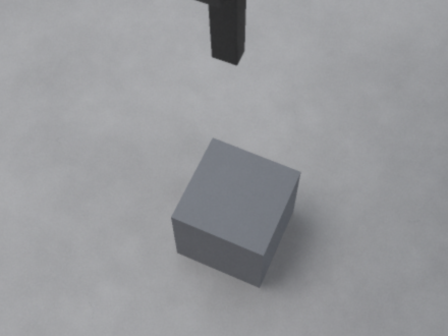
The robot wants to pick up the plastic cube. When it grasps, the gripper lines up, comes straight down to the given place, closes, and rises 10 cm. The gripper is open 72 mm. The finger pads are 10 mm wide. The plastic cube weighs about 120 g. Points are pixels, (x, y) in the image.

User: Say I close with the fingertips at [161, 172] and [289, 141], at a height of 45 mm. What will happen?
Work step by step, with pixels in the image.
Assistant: Way in: clear.
The fingers overlap it by 6 mm from their tips.
They meet a corner or a slope.
That's too steep for friction to hold.
Answer: It slips out as the fingers close.
